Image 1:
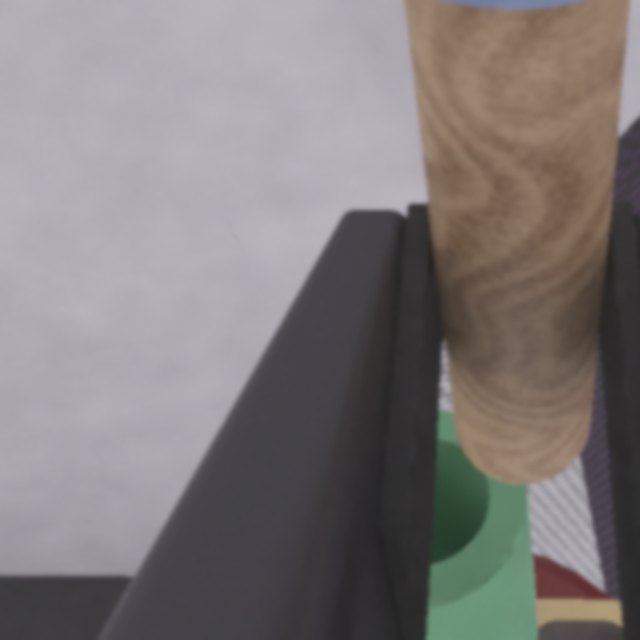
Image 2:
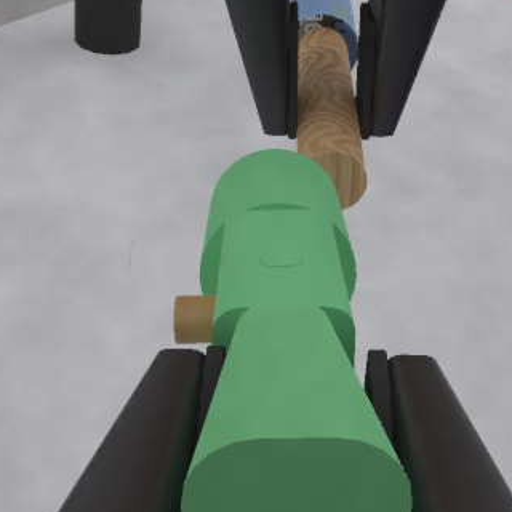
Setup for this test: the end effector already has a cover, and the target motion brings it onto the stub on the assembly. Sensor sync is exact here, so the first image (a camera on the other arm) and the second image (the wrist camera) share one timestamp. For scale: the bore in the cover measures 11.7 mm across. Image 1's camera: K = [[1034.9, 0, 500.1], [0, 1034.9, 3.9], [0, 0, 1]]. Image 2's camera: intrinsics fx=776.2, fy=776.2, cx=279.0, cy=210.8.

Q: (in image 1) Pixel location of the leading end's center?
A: (422, 499)
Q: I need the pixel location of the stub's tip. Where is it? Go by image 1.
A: (522, 414)
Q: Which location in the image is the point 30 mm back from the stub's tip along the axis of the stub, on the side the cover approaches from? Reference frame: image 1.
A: (523, 544)
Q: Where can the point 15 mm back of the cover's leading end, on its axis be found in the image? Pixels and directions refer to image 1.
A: (437, 593)
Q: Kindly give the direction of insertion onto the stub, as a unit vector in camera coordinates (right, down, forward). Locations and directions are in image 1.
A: [-0.02, -0.71, -0.70]
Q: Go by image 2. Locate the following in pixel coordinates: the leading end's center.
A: (274, 209)
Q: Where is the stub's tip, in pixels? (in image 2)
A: (332, 182)
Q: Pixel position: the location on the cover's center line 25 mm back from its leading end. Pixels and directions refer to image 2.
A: (278, 290)
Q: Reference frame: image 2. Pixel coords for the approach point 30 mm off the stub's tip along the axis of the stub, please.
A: (342, 310)
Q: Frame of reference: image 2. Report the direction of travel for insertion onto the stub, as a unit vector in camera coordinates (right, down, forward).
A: [0.02, -0.56, 0.83]
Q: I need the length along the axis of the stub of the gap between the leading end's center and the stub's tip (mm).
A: 11 mm
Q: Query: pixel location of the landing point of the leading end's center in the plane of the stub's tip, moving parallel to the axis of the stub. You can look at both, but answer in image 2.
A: (276, 169)
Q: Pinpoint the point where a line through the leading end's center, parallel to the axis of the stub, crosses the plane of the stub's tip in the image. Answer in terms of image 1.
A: (411, 444)
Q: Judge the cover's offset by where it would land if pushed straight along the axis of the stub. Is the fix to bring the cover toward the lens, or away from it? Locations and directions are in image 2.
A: Away from the lens, 3 mm.
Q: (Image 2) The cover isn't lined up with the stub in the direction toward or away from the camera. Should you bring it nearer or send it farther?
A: Farther
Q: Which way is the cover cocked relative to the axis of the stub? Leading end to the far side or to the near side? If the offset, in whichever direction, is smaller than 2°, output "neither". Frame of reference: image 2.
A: far side
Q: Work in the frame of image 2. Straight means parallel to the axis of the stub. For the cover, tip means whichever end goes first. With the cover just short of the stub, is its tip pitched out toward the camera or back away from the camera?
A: Back away from the camera
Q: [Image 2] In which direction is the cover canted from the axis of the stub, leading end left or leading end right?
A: left
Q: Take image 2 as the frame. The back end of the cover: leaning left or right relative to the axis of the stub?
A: right
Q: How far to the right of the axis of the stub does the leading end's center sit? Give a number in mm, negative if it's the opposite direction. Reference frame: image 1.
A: -9
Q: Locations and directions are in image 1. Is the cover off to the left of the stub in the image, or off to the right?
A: It's off to the left.
